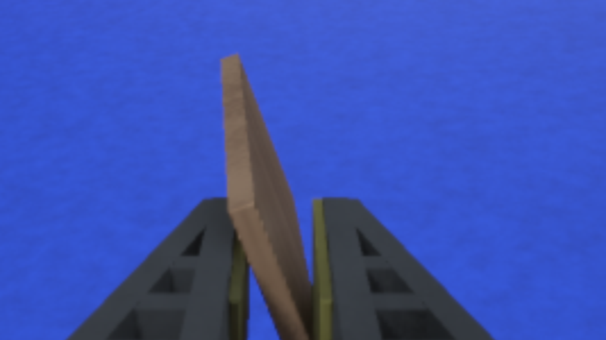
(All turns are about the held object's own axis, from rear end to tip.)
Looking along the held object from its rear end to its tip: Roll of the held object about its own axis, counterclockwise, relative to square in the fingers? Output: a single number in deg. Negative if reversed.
19.7
